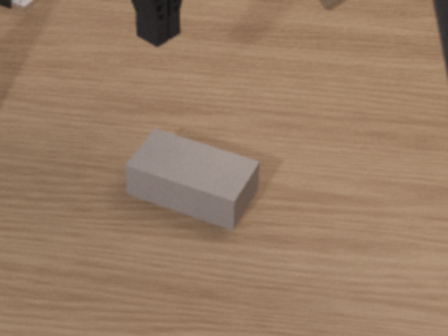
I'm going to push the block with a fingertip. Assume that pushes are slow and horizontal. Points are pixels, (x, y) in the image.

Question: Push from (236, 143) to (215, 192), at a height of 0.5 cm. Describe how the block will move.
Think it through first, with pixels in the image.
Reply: In the image, it goes mostly down.
The center of mass is at (192, 178). Projected to the push's height, it's at (192, 186).
The push's line passes right of the center of mass.
Pushing down, right of the center of mass, turns it clockwise.
Answer: It slides, and turns clockwise by about 35° (seen from above).
